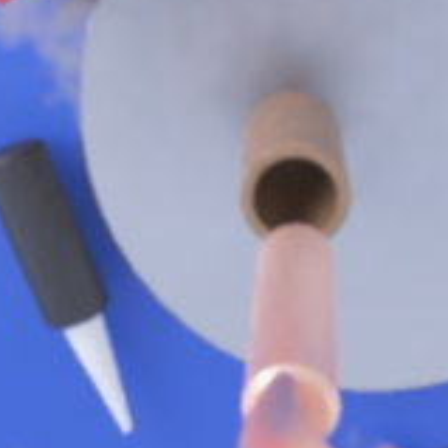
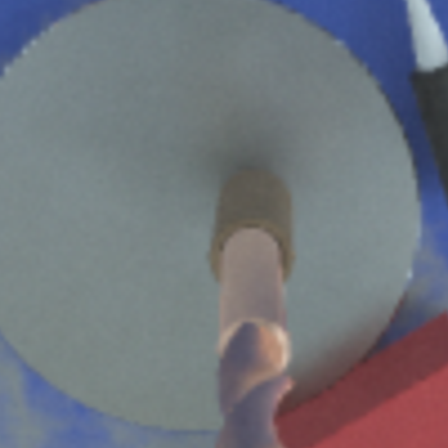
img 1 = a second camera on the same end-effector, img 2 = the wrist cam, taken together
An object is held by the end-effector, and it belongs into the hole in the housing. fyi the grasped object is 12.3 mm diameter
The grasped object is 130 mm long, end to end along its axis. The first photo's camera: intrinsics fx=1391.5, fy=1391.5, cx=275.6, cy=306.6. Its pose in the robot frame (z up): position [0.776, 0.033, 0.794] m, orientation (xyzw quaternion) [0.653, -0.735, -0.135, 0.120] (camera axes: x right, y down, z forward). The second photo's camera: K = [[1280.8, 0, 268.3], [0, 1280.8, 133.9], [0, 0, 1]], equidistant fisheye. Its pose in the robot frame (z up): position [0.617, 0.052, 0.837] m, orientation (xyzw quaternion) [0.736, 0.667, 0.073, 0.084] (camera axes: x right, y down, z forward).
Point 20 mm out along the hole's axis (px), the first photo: [296, 233]
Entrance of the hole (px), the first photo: [295, 198]
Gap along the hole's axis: 14.4 mm
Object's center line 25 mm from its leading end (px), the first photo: [294, 314]
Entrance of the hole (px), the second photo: [251, 258]
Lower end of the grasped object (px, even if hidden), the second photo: [251, 253]
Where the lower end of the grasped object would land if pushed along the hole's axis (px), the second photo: [252, 233]
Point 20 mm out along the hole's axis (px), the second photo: [250, 288]
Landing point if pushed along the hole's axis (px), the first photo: [295, 230]
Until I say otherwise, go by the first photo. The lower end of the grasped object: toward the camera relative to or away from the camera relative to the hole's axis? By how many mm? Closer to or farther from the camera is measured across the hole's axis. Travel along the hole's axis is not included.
5.9 mm away
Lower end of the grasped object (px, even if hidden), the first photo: [296, 257]
